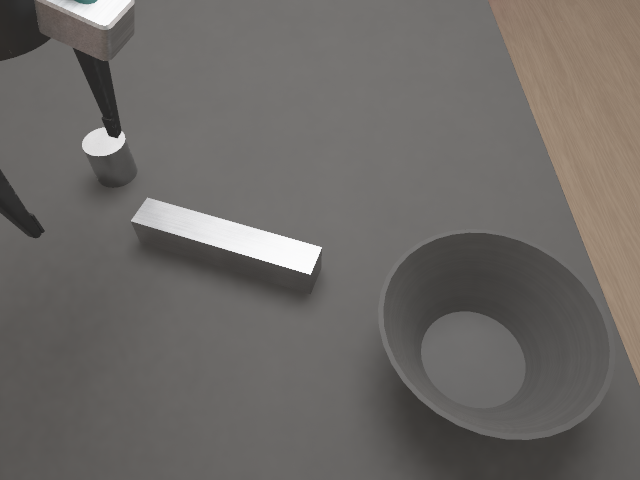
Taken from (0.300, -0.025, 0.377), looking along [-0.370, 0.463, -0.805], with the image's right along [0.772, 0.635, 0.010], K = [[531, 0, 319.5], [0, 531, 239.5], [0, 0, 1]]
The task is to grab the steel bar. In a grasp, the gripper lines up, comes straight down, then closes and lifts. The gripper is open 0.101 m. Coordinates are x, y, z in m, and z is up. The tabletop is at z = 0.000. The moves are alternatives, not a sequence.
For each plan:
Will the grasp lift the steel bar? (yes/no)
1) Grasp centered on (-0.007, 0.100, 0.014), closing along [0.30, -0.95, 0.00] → no
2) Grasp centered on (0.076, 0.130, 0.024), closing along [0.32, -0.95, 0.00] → yes
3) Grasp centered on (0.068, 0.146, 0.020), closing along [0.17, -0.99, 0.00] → yes
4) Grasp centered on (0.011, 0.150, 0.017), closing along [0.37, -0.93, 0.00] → no
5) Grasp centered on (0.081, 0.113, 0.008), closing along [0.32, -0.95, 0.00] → yes
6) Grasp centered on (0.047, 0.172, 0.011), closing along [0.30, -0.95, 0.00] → no
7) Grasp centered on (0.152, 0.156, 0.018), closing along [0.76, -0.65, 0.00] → no
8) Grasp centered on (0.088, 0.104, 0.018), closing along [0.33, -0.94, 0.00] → yes
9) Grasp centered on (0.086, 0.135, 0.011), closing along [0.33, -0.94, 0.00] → yes
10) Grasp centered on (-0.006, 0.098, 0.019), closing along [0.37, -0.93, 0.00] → no
